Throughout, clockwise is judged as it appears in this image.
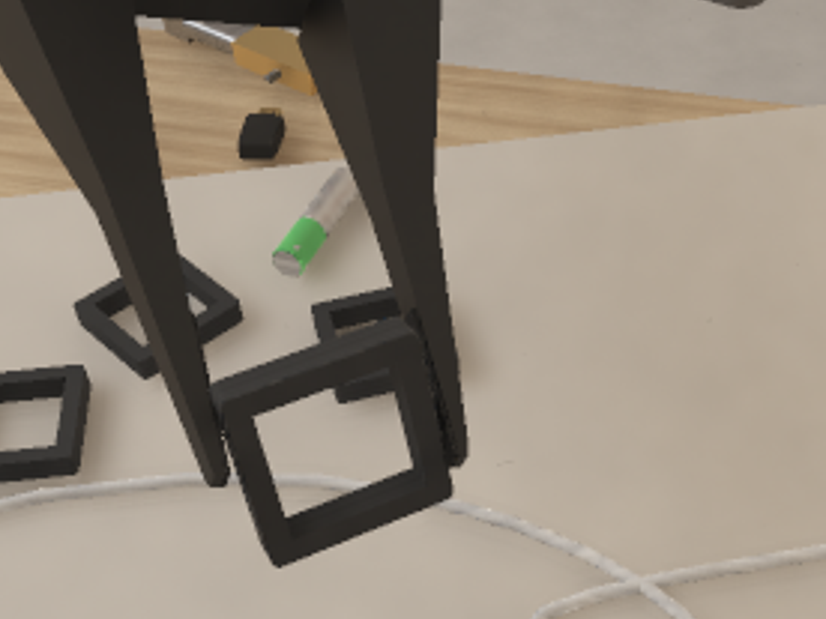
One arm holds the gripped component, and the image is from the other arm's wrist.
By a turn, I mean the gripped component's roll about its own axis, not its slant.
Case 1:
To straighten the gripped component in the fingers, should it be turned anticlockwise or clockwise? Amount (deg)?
19.7 degrees clockwise
